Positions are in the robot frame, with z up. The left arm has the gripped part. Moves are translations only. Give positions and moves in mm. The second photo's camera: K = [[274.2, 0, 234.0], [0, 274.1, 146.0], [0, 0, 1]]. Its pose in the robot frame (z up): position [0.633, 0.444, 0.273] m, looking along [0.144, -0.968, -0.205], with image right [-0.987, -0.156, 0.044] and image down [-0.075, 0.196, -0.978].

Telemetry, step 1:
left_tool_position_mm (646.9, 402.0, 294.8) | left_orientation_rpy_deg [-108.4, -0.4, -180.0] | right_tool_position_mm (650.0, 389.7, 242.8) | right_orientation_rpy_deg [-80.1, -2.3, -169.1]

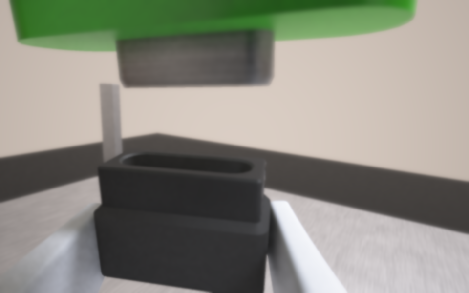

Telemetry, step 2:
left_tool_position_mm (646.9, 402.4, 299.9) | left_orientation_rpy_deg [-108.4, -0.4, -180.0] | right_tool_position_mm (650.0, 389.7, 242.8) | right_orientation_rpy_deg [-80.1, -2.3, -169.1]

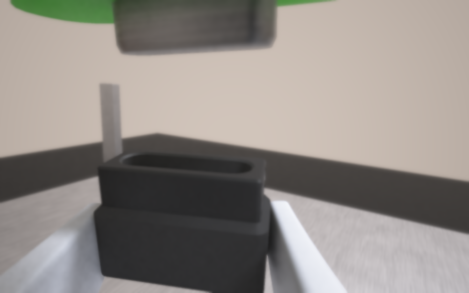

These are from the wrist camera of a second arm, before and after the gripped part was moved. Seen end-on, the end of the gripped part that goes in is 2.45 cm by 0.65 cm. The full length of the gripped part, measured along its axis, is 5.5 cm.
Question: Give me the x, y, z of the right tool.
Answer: (650.0, 389.7, 242.8)
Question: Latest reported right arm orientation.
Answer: [-80.1, -2.3, -169.1]
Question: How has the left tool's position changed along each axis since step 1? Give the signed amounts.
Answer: (0.0, 0.4, 5.1)
